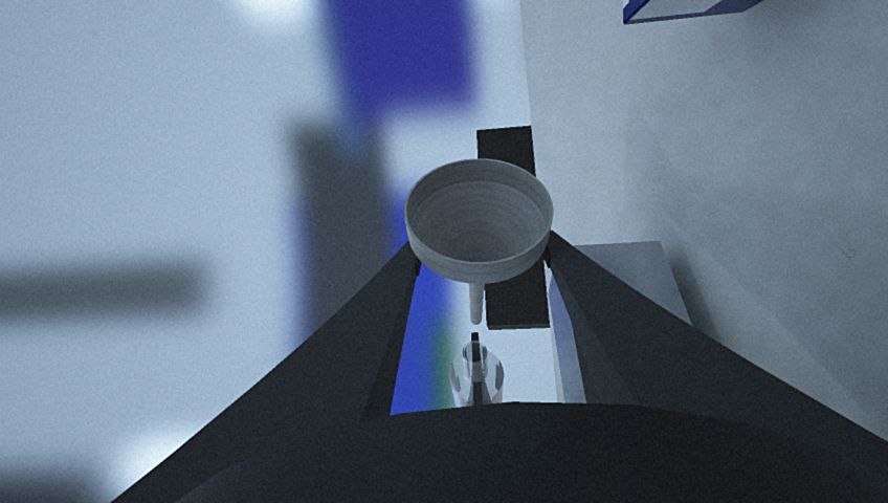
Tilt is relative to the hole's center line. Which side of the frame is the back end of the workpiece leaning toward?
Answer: Right
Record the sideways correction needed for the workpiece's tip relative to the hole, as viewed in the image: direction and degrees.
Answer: Right, 2°
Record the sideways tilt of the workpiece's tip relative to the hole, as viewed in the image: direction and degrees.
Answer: Left, 2°
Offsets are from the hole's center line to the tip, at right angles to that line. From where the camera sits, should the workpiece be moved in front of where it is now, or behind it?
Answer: in front
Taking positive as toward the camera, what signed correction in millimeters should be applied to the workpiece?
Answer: +2 mm
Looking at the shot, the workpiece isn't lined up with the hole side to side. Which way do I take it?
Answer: Left
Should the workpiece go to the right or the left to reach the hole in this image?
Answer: The left
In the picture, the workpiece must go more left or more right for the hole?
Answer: More left
